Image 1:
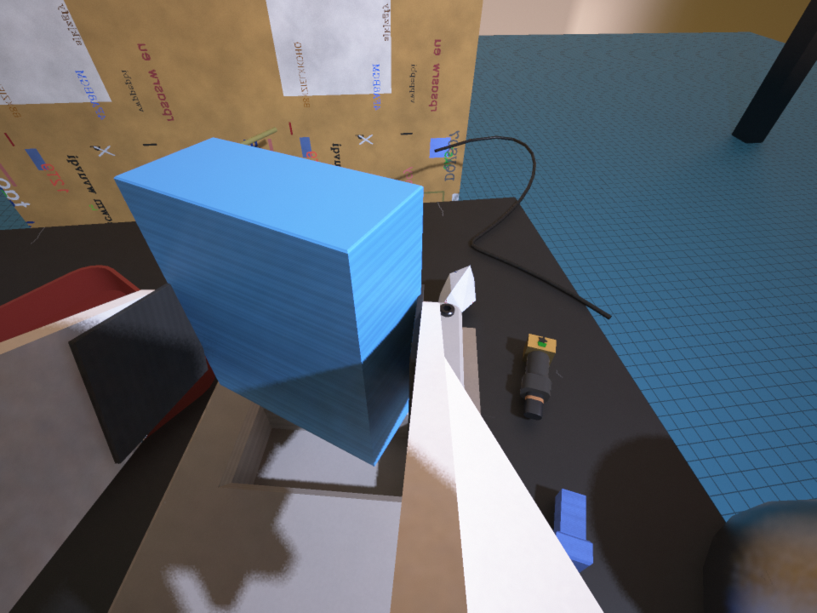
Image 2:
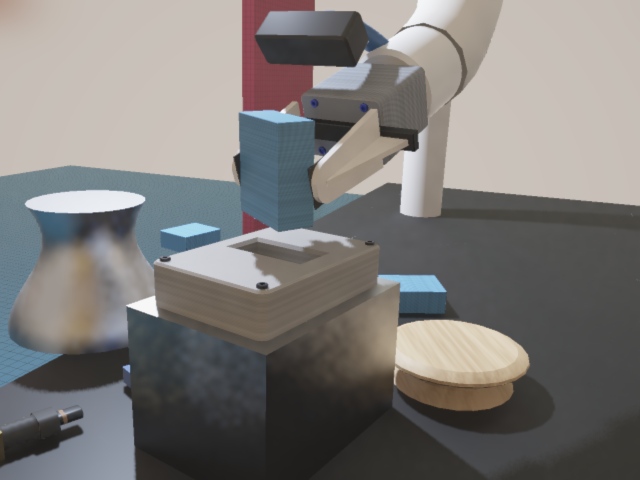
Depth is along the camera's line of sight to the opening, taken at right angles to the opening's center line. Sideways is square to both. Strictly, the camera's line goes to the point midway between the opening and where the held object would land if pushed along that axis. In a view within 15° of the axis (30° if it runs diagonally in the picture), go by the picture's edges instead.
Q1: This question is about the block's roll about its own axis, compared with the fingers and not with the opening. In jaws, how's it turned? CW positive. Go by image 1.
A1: +24°
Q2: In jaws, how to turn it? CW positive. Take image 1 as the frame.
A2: -24°
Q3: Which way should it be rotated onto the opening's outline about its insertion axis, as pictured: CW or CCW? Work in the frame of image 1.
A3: CCW
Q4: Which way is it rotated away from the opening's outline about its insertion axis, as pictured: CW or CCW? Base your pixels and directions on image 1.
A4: CW
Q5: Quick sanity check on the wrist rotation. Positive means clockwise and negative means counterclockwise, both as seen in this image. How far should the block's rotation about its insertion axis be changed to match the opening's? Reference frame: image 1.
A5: -24°
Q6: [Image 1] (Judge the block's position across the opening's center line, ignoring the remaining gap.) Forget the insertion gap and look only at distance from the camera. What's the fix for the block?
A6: Move it toward the camera.
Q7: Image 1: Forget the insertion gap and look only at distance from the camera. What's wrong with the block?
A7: Too far from the camera.
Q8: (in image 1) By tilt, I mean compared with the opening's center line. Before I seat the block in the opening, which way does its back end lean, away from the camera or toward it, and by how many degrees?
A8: Away from the camera, by 4 degrees.
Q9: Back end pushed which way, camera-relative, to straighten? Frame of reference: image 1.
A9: Toward the camera.
